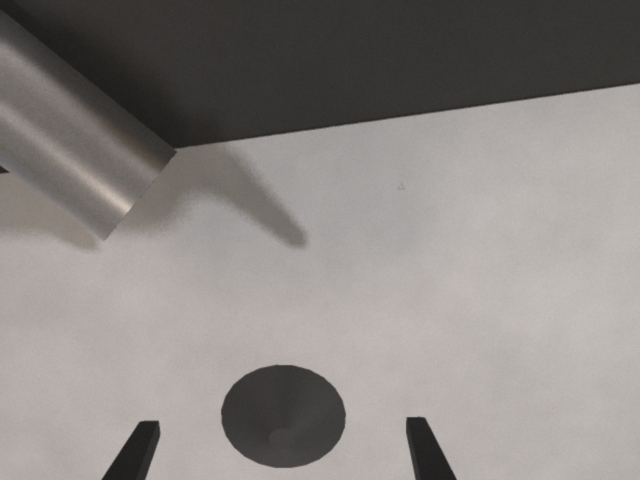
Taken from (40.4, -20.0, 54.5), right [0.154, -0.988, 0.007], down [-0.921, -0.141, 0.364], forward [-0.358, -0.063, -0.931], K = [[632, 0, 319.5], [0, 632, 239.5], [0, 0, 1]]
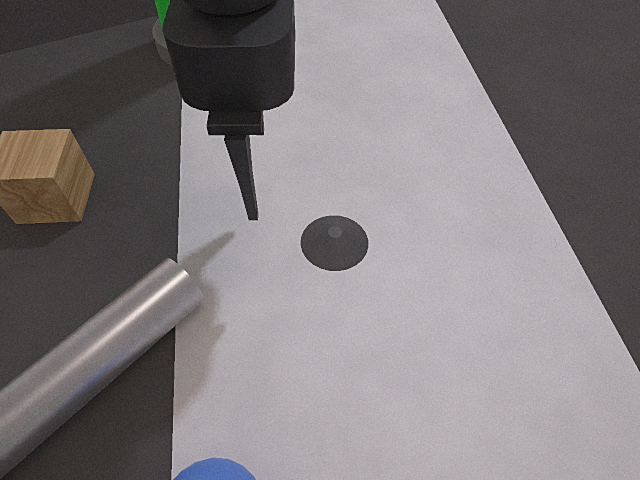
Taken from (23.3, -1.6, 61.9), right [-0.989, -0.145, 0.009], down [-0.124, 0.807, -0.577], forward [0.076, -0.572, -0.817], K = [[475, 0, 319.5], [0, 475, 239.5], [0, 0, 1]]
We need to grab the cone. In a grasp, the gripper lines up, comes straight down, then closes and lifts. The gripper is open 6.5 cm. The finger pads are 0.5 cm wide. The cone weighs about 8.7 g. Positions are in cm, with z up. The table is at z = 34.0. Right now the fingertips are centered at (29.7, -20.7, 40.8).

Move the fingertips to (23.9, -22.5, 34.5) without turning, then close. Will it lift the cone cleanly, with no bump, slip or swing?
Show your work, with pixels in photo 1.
Open fingertips: (231, 451) and (397, 448)
Their height above the table: 0.5 cm
Way in: clear.
The fingers overlap it by 0.5 cm from their tips.
They meet a corner or a slope.
That's too steep for friction to hold.
Answer: No
